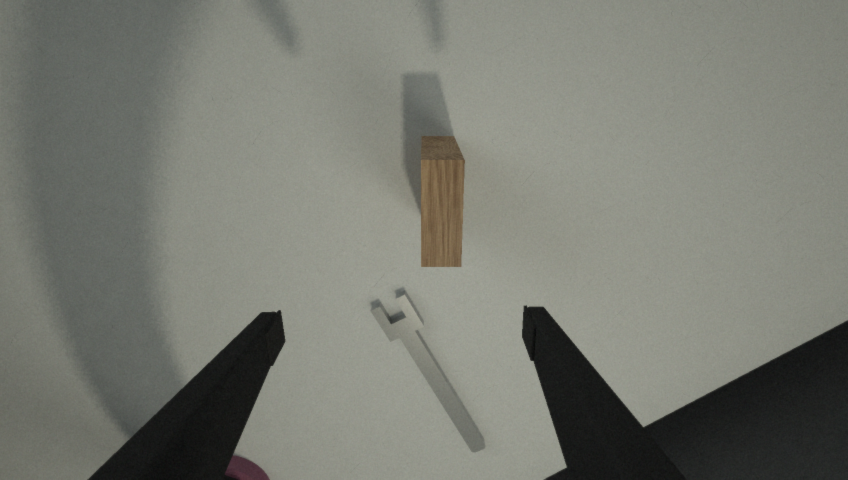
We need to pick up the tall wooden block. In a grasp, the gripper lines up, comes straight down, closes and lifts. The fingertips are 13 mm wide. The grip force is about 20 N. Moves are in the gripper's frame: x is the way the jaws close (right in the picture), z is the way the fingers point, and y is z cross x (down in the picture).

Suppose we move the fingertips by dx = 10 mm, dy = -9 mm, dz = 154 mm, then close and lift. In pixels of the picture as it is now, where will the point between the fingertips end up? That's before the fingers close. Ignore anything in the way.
(427, 194)

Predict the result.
It's held firmly, and lifts cleanly.

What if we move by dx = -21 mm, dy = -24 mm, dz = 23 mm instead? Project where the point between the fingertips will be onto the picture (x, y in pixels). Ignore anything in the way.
(350, 242)

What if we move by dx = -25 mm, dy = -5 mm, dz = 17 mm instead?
(342, 291)
